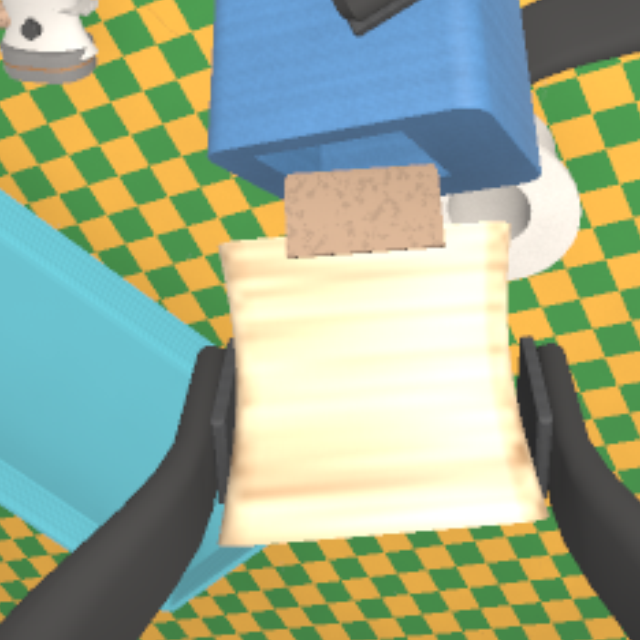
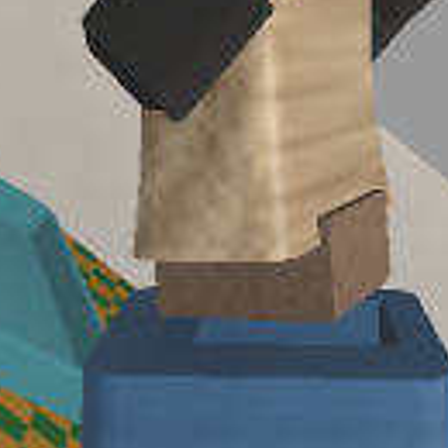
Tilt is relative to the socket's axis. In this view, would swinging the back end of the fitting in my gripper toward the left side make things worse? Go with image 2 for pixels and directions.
Yes
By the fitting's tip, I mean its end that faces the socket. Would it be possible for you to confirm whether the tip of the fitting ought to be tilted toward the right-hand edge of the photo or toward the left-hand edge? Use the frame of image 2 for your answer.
It ought to be tilted toward the left-hand edge.
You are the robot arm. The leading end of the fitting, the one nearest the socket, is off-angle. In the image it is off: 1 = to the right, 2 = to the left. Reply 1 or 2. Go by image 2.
1
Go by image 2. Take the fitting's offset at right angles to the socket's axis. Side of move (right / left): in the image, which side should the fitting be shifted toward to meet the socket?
Right
